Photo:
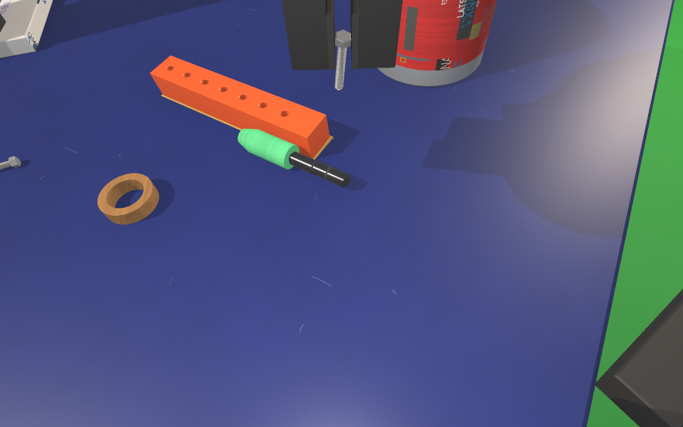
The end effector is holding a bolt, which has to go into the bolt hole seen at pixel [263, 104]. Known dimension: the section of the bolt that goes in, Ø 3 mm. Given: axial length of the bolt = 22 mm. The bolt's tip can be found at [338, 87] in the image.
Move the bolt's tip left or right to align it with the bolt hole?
left
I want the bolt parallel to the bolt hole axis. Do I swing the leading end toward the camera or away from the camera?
toward
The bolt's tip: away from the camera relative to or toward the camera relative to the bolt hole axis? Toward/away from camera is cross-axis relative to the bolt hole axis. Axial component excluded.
toward
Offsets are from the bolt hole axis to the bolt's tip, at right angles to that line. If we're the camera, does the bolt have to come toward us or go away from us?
away from us
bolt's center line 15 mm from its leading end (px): [341, 54]
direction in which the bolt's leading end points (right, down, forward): [-0.07, 0.39, 0.92]
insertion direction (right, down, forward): [0.09, 0.52, 0.85]
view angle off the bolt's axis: 40.7°
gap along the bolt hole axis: 35.2 mm
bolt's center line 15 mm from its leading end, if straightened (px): [334, 49]
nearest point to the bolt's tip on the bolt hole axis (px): [240, 38]
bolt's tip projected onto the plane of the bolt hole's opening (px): [346, 152]
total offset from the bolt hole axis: 51.4 mm
